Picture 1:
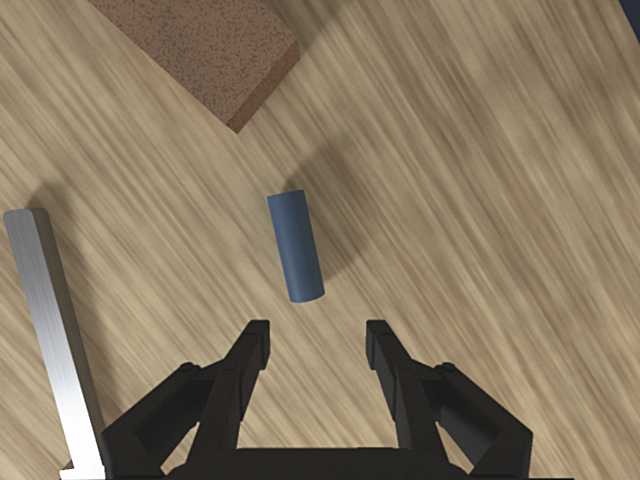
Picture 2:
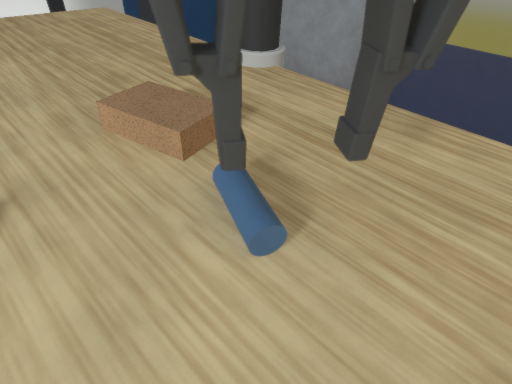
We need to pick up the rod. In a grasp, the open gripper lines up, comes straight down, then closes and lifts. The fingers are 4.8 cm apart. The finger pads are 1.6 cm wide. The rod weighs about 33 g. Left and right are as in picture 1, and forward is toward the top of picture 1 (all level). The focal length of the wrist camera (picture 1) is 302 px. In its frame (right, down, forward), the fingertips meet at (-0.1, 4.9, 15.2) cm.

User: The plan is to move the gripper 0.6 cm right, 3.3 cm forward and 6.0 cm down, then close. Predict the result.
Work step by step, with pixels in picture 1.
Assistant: Open fingertips: (291, 251) and (361, 251)
Their height above the table: 1.4 cm
Way in: a finger hits the rod at (288, 241).
Answer: A finger hits the rod on the way in.

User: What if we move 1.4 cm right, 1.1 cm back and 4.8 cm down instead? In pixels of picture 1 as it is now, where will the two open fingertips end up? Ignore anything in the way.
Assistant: (302, 319) and (374, 319)
